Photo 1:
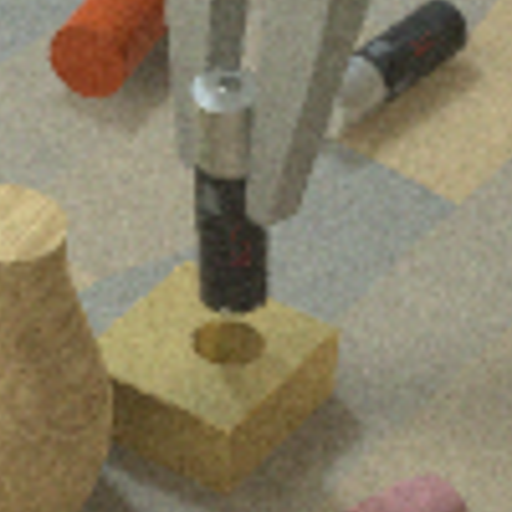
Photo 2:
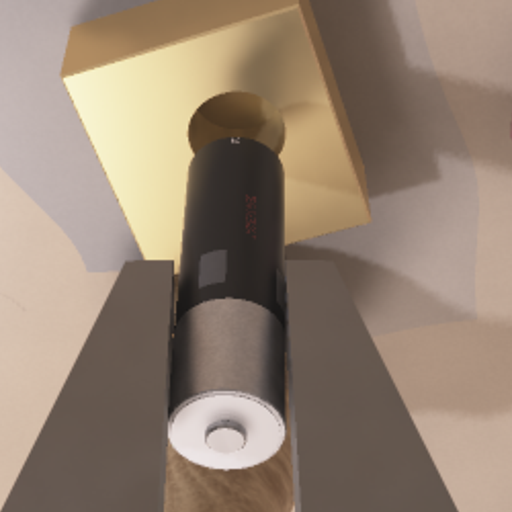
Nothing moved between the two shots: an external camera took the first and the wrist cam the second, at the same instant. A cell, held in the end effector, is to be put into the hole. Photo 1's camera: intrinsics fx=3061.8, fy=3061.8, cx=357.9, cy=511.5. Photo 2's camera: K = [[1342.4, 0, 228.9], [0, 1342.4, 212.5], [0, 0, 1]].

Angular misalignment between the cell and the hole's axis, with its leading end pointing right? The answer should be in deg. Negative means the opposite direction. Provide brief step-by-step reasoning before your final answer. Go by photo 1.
Leading end at (234, 293)
50 mm back along its center line: (228, 88)
If it were straight, that would be at (250, 82)
The difference has a component of 21.0 px left
At about 5.34 px/mm, that's 21.0 / 5.34 = 3.9 mm
Its tail end leans asin(3.9 / 50) = 4° that way, so its leading end points right
Answer: 4
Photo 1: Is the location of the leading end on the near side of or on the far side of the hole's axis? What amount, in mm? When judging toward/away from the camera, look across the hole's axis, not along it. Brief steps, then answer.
Photo 1: leading end at (234, 293), hole at (228, 342)
Photo 2: leading end at (236, 174), hole at (236, 134)
Let g be the gap along the axis, d the offset away from photo 1's camera, and s the offset to the right in photo 1
s ≈ 0.3 mm
In photo 1 it looks 9.8 mm out along the axis: 0.78 g + 0.62 d = 9.8
In photo 2 it looks 5.9 mm out along the axis: 0.52 g - 0.57 d - 0.64 s = 5.9
Solving: g = 12.2 mm, d = 0.4 mm
Answer: Far side, 0.4 mm
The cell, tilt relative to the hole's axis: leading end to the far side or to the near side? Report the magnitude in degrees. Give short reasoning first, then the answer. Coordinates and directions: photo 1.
If it were straight, the cell would be seen about 52° from end-on
It's seen about 50° from end-on
Its tail end leans 52 - 50 = 2° to the near side, so its leading end points to the far side
Answer: Far side, 2°
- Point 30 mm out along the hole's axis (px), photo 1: (238, 222)
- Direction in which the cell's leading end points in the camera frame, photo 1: [-0.01, 0.72, 0.69]
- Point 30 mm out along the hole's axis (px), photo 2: (236, 247)
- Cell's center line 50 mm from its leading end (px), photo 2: (225, 432)
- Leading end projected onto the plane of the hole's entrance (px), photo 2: (236, 131)
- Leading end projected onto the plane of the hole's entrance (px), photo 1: (230, 341)
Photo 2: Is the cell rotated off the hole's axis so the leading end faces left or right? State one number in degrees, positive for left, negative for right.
-1
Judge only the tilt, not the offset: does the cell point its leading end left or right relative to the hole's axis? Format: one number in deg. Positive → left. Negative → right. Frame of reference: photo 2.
-1
